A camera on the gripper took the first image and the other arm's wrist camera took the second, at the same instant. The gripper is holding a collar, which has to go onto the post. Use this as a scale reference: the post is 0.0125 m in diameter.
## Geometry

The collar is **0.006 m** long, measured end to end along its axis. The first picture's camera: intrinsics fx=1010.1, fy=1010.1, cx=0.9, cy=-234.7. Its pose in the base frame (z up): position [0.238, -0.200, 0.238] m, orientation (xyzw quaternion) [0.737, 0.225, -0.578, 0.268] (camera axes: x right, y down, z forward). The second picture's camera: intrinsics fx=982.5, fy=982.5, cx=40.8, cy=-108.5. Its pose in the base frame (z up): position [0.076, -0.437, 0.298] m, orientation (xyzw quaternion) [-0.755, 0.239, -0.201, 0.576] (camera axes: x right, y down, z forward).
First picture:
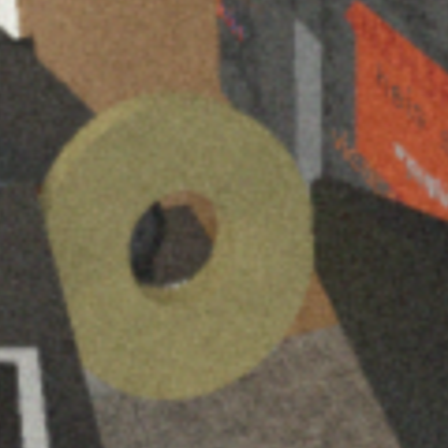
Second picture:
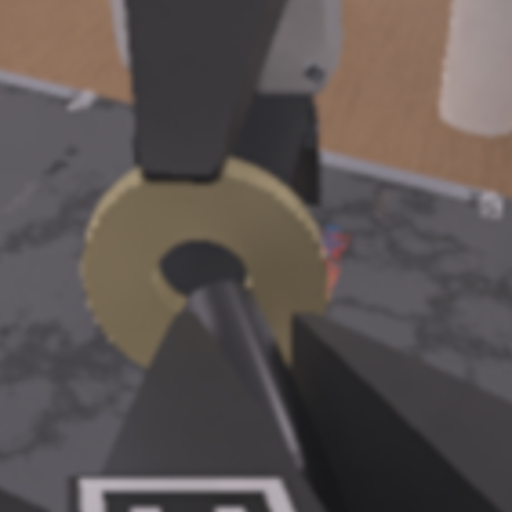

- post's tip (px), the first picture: (127, 226)
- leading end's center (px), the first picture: (167, 232)
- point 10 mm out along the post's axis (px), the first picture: (137, 233)
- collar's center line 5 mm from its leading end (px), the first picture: (180, 247)
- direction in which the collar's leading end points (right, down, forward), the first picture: [-0.21, 0.04, 0.98]
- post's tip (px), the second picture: (216, 304)
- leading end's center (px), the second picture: (202, 282)
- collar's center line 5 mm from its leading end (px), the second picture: (203, 264)
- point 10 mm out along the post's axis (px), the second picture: (199, 258)
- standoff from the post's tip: 9 mm
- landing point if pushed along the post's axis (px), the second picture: (218, 326)
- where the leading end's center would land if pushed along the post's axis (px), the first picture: (155, 225)
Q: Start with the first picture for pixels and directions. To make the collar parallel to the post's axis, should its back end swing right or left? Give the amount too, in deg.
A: 10 degrees left
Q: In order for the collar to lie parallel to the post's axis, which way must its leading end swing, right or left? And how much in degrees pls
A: 10 degrees right
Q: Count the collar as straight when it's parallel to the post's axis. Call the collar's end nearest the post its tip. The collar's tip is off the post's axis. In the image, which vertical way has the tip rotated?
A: Up
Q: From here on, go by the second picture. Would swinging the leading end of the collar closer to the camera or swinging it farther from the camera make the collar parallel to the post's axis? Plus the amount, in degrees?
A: 14 degrees farther
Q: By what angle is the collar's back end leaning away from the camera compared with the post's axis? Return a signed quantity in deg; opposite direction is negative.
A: 14
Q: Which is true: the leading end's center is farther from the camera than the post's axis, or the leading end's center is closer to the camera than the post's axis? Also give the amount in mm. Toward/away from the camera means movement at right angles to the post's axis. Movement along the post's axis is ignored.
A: 4 mm farther
